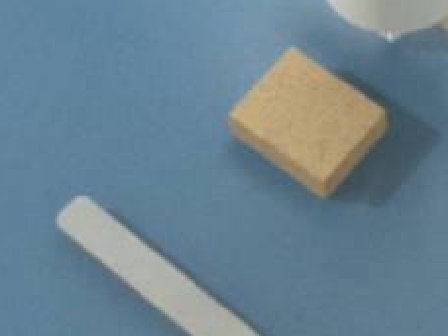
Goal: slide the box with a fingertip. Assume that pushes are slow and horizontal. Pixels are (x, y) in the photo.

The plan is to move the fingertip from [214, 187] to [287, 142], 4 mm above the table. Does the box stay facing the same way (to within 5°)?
Yes.
